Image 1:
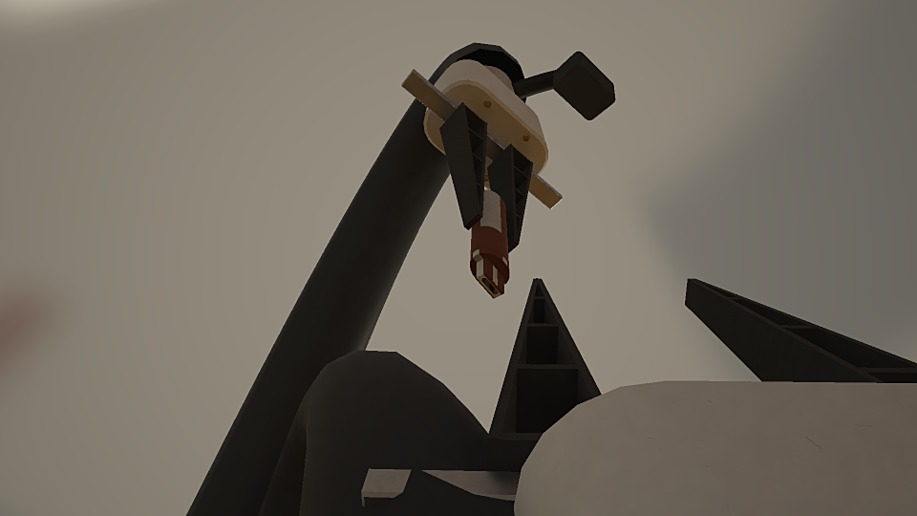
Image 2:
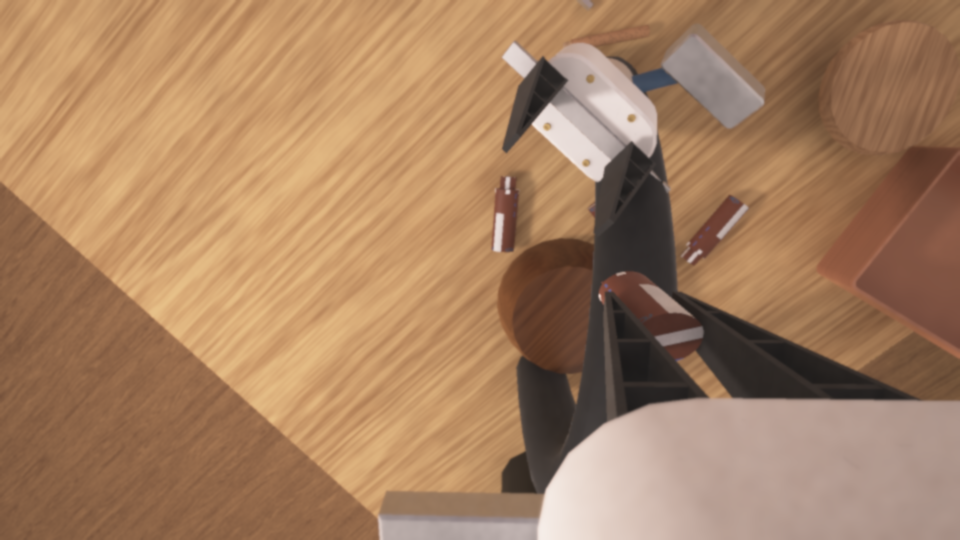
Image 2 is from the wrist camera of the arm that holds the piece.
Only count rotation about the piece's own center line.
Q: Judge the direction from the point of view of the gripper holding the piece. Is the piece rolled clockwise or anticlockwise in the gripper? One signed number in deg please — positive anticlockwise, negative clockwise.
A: 14

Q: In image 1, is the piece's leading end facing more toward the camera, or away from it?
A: toward

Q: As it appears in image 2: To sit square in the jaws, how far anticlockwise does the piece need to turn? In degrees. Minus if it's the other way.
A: -14
